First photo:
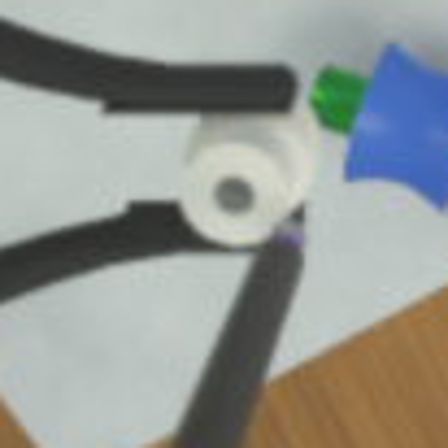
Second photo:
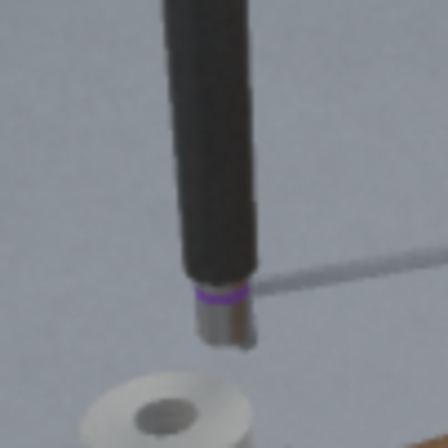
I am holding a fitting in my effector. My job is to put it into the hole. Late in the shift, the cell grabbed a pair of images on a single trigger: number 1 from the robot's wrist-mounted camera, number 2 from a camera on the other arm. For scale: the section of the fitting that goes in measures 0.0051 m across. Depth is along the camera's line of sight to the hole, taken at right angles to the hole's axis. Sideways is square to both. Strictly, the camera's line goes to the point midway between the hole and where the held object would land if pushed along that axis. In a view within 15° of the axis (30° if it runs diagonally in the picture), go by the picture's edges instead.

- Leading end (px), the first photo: (289, 234)
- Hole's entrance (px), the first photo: (234, 196)
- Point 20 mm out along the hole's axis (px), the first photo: (206, 258)
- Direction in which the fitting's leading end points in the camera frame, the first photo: [0.02, -0.41, 0.91]
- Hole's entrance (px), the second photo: (166, 416)
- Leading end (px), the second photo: (225, 334)
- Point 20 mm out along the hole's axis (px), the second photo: (144, 218)
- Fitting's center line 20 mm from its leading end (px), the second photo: (213, 141)
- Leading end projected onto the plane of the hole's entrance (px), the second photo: (228, 369)
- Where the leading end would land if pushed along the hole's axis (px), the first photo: (293, 222)

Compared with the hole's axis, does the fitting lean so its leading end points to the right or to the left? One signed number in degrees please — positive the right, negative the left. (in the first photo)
1

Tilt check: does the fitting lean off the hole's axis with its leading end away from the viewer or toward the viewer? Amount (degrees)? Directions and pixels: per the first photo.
2 degrees toward

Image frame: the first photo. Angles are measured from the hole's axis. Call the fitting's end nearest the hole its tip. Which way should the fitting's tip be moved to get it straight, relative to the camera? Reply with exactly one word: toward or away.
away

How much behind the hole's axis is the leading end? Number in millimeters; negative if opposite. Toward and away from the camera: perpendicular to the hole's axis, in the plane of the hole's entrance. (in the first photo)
0.7

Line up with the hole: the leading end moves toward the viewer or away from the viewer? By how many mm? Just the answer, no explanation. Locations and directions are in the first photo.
0.7 mm toward

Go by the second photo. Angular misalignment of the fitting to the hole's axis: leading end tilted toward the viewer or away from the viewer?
Away

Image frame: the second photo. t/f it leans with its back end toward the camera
true
